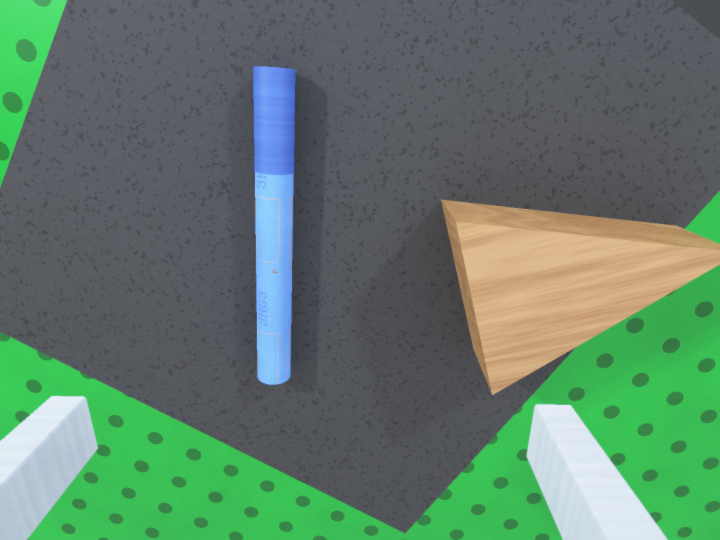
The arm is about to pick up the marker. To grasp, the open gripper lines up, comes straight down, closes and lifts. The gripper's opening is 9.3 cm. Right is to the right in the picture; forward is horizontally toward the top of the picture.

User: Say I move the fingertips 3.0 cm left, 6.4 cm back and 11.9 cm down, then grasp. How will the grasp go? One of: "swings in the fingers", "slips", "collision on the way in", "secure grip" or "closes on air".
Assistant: secure grip
